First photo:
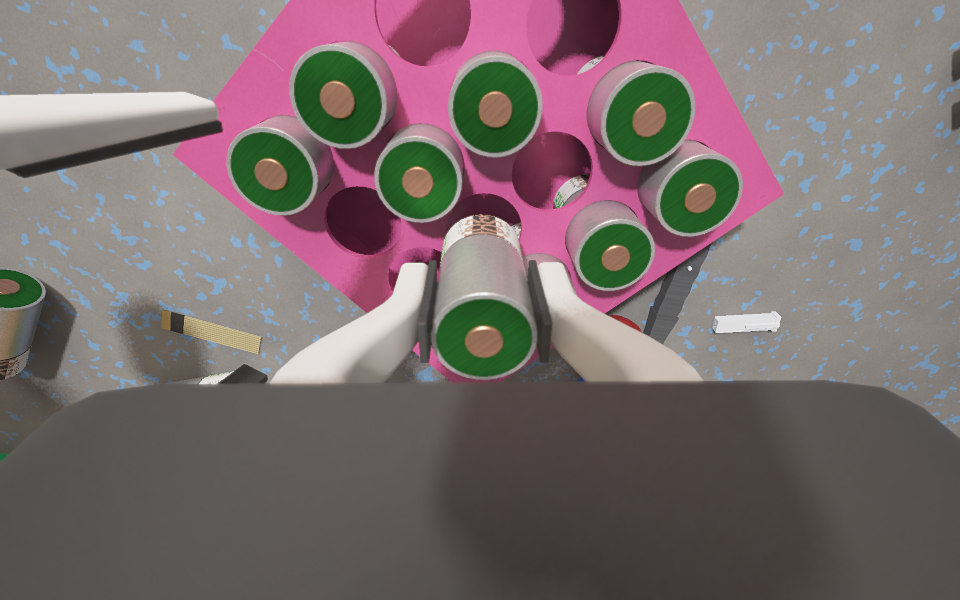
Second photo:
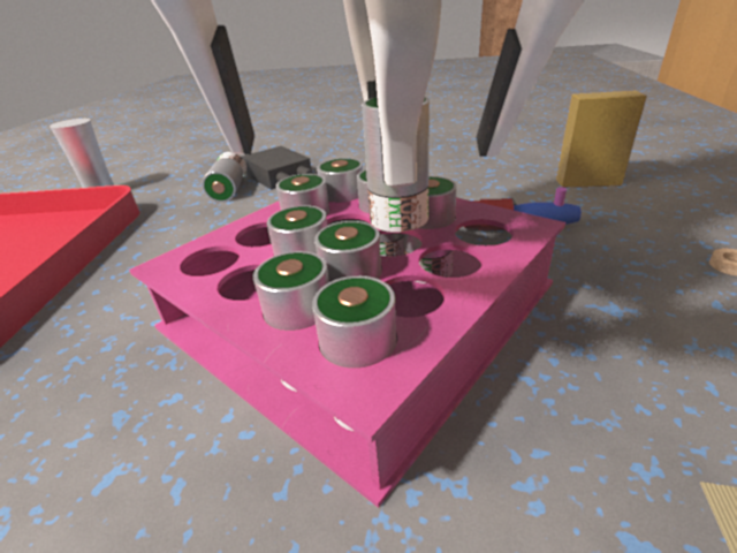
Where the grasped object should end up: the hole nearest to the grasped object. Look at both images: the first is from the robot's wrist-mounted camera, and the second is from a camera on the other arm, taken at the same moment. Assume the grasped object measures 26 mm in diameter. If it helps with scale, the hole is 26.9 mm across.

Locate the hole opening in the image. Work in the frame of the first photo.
(484, 230)

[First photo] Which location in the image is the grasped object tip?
(481, 250)

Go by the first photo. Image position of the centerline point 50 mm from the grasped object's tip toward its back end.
(484, 340)

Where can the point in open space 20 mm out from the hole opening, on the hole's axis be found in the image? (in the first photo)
(485, 254)

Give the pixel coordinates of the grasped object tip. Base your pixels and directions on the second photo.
(398, 218)

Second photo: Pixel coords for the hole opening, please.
(393, 241)

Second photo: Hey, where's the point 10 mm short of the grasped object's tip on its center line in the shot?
(398, 198)

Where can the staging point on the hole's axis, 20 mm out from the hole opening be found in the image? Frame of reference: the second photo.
(392, 201)

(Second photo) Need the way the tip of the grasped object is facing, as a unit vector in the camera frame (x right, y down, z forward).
[0.07, 0.83, 0.55]

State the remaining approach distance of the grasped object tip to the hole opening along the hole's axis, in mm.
11.8 mm

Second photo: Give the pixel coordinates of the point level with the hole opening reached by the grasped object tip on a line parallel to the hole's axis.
(399, 241)

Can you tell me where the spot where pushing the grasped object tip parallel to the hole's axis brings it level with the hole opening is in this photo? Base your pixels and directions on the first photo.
(480, 236)

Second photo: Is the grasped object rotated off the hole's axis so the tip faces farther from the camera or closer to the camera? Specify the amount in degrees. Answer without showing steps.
0.0 degrees

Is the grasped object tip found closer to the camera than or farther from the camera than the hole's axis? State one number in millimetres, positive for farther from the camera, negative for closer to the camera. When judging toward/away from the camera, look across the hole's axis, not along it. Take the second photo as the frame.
-0.6

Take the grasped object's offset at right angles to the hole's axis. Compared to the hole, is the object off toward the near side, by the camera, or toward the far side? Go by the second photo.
Toward the near side, 0.6 mm.

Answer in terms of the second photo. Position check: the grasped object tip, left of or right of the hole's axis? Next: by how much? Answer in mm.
Right, 2.7 mm

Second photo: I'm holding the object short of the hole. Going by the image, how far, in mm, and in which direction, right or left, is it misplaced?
2.7 mm, right
